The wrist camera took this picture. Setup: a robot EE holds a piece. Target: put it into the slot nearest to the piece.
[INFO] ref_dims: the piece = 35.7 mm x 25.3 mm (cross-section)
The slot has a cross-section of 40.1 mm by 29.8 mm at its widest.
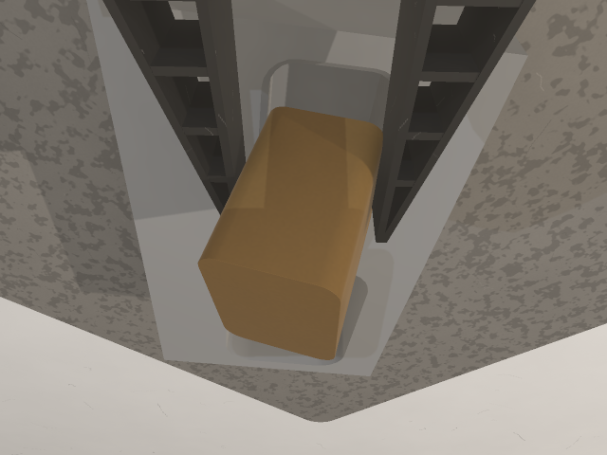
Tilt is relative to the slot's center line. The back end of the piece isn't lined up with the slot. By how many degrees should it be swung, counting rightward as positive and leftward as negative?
+15°
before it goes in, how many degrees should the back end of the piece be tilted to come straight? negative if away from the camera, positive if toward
+9°
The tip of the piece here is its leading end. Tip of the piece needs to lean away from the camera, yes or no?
Yes
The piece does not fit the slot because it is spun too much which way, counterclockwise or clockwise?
counterclockwise
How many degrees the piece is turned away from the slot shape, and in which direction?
6° counterclockwise
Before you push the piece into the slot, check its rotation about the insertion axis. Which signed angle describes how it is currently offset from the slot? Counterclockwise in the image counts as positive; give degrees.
+6°
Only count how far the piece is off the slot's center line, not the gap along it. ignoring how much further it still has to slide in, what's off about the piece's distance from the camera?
it's too close
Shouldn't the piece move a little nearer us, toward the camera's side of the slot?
No
